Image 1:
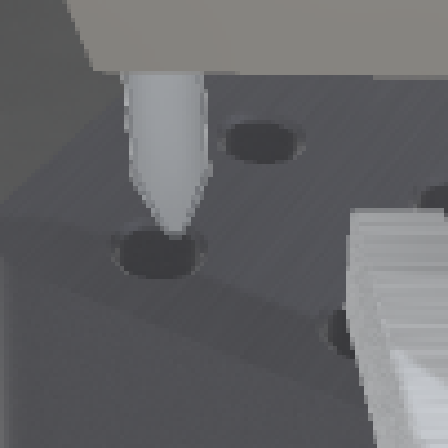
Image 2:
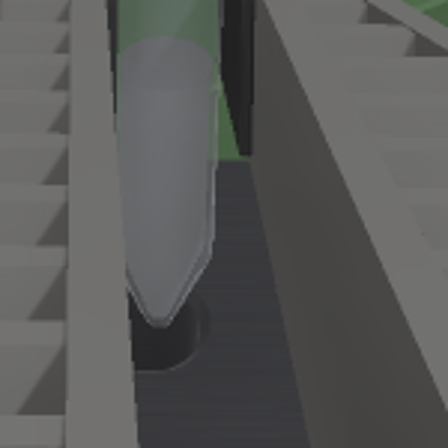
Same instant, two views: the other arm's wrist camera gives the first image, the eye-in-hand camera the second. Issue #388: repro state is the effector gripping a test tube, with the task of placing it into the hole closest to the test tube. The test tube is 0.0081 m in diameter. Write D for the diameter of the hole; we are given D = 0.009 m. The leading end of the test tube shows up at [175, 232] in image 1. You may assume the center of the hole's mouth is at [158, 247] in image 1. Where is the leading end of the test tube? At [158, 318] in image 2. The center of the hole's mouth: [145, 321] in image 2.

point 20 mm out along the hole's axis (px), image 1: [163, 87]
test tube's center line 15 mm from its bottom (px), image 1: [165, 109]
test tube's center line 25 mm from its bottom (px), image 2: [165, 59]
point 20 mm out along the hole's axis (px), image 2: [151, 137]
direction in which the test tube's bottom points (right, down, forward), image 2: [0.00, 0.89, 0.45]
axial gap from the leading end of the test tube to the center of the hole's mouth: 2 mm
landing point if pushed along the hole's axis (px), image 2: [157, 334]
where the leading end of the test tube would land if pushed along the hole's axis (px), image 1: [174, 246]

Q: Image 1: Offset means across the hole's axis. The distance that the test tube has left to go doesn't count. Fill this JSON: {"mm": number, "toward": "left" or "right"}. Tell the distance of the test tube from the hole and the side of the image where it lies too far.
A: {"mm": 2, "toward": "right"}

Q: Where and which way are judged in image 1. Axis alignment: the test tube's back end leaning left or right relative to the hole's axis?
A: left

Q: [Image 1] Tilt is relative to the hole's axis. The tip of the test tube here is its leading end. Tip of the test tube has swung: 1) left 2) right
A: 2

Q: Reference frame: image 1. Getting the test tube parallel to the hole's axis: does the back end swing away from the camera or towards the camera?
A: towards

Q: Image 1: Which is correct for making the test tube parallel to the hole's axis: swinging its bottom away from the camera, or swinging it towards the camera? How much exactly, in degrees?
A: away, 3°
